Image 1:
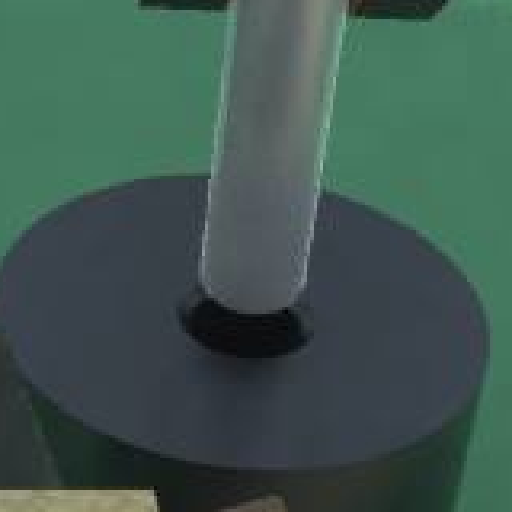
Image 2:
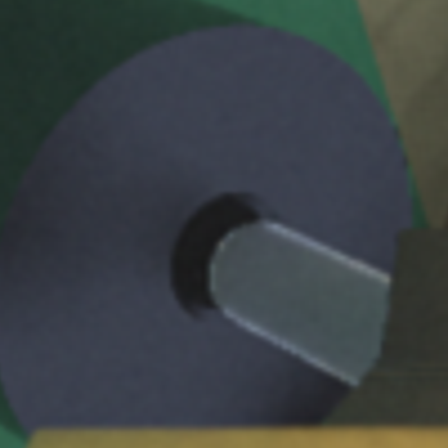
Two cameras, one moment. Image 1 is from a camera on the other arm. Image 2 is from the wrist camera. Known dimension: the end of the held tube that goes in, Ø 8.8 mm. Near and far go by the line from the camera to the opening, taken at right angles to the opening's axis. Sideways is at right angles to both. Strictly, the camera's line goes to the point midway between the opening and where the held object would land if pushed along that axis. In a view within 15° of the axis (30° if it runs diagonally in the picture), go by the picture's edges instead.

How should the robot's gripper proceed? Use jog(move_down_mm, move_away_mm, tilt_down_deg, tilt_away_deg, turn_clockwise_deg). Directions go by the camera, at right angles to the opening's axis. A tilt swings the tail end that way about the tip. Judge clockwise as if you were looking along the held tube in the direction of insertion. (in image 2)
jog(0.0, 0.0, 0, 0, 0)
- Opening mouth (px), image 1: (246, 316)
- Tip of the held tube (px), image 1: (250, 285)
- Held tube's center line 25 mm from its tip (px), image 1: (285, 26)
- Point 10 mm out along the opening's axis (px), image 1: (259, 220)
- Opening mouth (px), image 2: (228, 258)
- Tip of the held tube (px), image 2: (249, 268)
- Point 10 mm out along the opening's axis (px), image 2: (295, 292)
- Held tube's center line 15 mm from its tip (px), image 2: (355, 322)
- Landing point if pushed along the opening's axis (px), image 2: (227, 258)
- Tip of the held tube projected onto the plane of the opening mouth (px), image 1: (246, 316)
